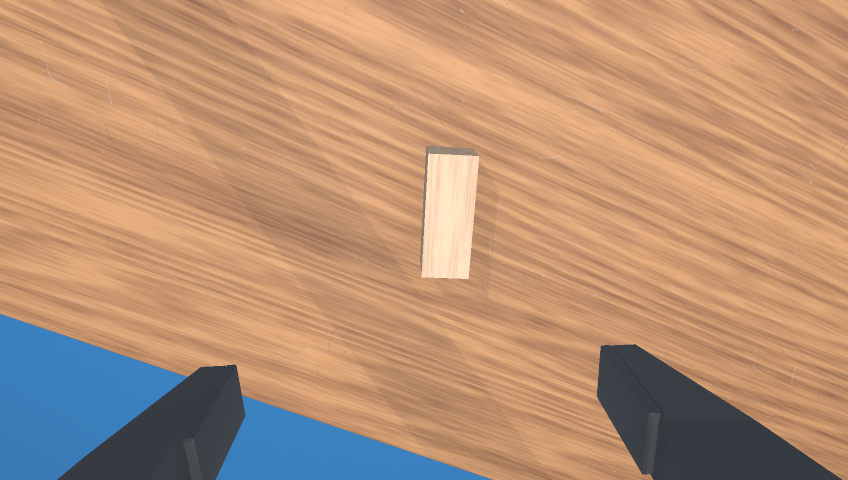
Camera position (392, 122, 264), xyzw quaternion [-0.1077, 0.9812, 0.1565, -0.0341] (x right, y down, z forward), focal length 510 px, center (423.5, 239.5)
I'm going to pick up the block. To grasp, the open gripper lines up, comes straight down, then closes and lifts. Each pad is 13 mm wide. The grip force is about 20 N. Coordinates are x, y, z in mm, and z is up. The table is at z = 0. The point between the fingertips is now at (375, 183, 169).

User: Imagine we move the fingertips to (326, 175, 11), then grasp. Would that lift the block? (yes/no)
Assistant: no

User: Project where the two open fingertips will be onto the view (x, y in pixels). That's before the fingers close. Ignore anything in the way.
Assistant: (434, 209) and (583, 202)

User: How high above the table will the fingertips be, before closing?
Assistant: 11 mm
